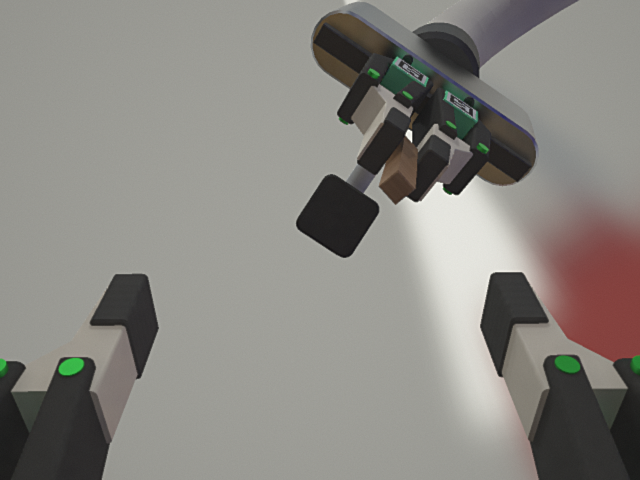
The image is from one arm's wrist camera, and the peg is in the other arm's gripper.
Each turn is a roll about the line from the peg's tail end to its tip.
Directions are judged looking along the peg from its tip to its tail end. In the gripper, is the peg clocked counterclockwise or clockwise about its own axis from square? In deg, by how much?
Clockwise, 14 deg

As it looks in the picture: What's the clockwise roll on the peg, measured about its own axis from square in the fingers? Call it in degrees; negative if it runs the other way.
14

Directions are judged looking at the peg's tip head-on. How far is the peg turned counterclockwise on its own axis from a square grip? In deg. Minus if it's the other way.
-14

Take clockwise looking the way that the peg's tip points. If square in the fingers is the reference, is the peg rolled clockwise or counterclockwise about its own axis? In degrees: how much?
Counterclockwise, 14 deg
